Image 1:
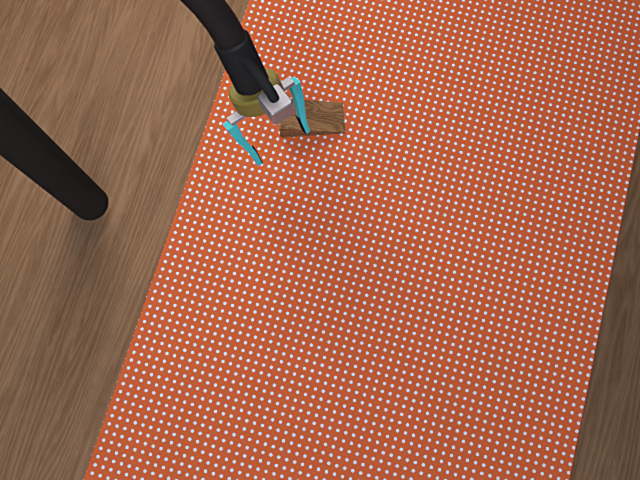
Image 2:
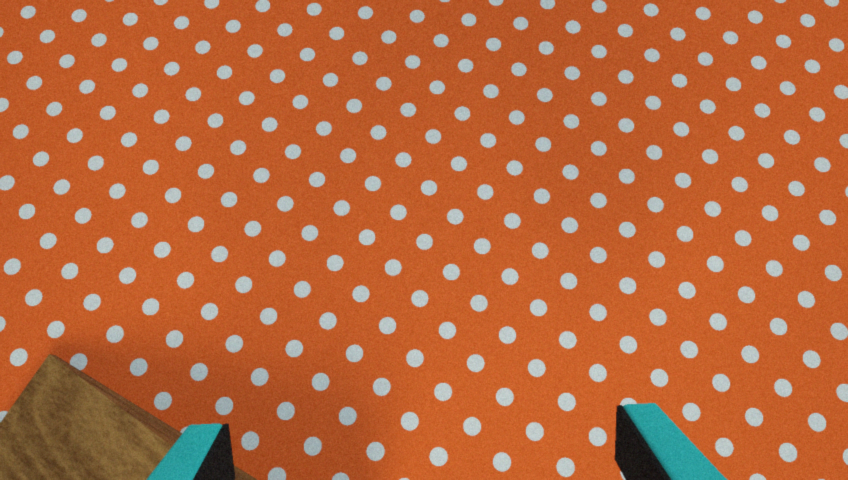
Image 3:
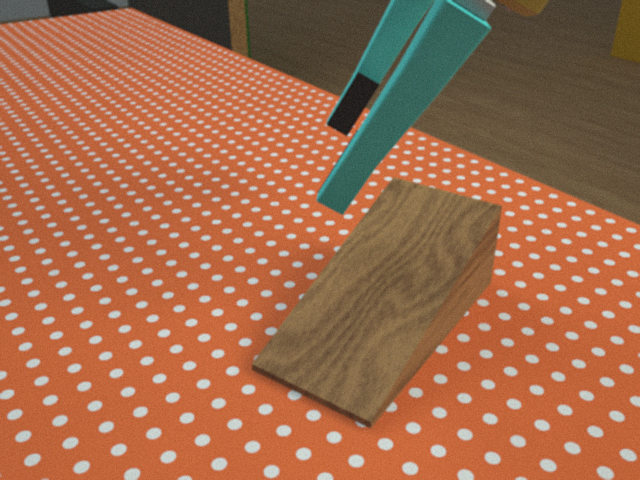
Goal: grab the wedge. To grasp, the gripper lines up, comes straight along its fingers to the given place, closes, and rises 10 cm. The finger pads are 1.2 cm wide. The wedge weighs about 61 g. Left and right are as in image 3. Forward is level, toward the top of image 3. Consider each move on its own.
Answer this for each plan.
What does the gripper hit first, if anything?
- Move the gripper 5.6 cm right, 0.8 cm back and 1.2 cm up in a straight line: Nothing
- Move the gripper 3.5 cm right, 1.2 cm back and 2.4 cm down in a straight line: The wedge
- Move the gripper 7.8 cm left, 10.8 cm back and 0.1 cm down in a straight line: Nothing
